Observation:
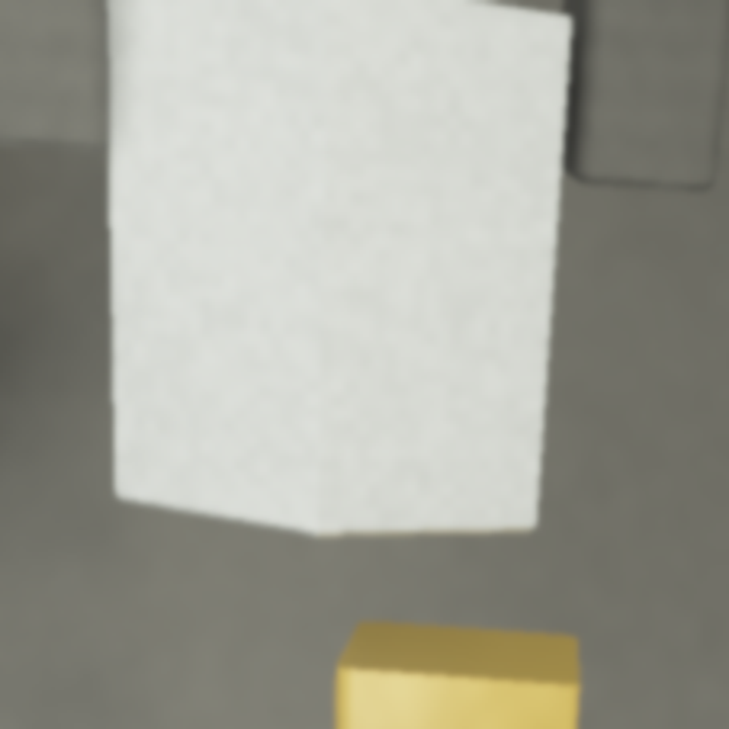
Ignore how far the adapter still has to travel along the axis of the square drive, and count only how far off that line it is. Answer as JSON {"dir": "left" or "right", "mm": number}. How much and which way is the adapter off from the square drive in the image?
{"dir": "left", "mm": 7.3}

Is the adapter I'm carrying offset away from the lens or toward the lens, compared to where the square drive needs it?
It's offset away from the lens.

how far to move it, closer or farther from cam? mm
closer, 7.2 mm
